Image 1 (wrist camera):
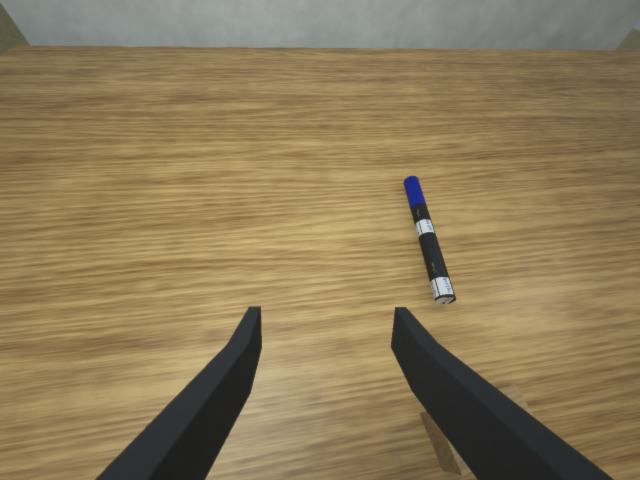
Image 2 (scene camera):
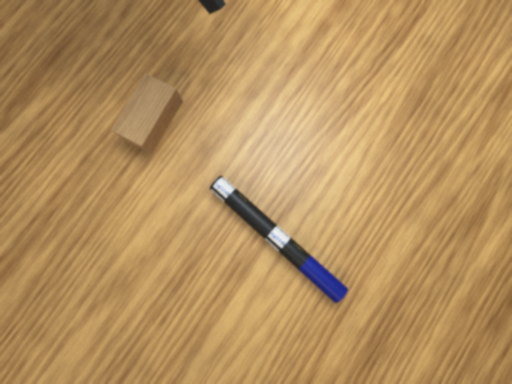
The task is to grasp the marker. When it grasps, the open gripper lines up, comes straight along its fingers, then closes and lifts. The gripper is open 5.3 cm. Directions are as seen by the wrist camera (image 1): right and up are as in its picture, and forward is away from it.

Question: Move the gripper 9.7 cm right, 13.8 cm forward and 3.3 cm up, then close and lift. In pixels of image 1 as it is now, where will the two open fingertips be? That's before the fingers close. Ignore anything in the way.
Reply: (402, 242) and (459, 243)

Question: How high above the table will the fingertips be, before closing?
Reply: 1.3 cm

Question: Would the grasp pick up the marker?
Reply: Yes.

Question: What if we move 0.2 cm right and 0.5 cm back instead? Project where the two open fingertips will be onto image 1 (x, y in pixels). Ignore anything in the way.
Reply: (264, 331) and (402, 331)

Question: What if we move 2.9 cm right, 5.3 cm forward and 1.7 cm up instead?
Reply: (329, 270) and (416, 271)
